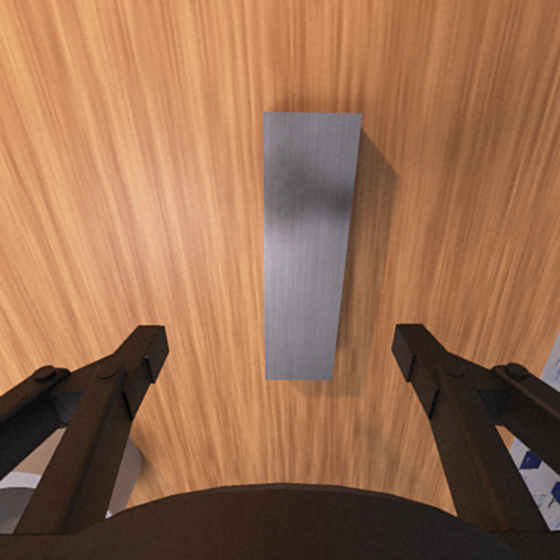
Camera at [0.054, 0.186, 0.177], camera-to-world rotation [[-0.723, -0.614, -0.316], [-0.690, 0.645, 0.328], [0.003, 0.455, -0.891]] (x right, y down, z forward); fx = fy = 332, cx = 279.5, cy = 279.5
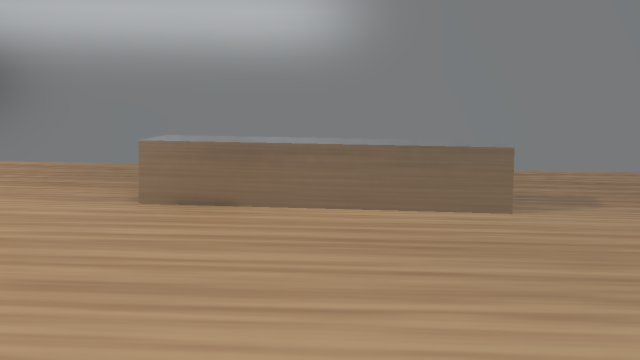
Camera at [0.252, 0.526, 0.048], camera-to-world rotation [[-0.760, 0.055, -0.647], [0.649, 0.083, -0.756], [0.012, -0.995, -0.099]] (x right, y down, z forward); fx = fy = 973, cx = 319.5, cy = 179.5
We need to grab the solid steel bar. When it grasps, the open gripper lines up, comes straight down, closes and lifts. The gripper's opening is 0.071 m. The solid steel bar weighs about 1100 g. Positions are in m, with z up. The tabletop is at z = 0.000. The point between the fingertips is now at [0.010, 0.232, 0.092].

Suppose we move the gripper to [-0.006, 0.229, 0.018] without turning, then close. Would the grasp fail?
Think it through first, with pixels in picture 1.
Open fingertips: [237, 267] and [372, 266]
Their height above the table: 0.018 m
Way in: clear.
The fingers overlap it by 0.007 m from their tips.
Width at the pads: 0.040 m
Once gripped, the pads press on it head-on.
Weight: about 1100 g
Center of mass: [302, 262], 0.000 m horizontally from the middle of where it's gripped
The pads can hold that.
Answer: No.

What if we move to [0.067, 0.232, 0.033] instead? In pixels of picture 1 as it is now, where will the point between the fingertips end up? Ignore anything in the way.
[180, 175]

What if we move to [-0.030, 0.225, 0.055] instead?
[353, 328]
